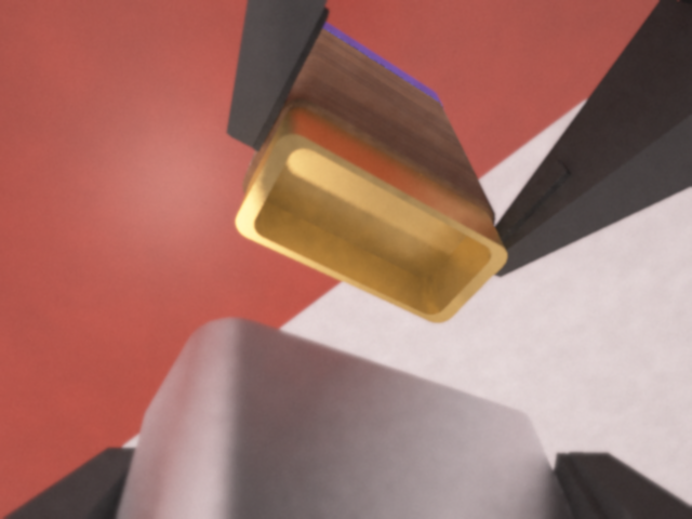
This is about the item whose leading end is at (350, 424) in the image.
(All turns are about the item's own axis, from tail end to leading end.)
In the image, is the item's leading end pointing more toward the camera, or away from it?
away

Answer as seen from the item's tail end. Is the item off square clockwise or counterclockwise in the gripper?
clockwise
